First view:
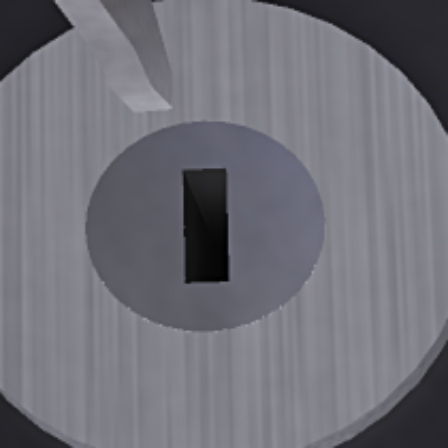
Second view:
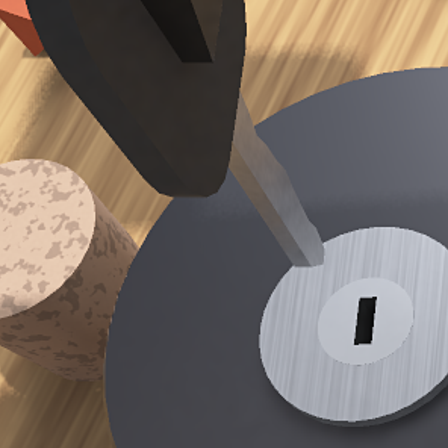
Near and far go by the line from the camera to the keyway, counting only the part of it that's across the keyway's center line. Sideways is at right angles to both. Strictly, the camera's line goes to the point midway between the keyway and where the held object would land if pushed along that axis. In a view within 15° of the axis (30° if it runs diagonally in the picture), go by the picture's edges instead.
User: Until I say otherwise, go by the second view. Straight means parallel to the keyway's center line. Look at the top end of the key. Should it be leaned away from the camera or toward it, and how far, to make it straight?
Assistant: Away from the camera, 6 degrees

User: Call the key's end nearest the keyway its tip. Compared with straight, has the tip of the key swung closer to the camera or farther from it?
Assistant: farther

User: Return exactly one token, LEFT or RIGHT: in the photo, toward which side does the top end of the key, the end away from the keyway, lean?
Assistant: RIGHT
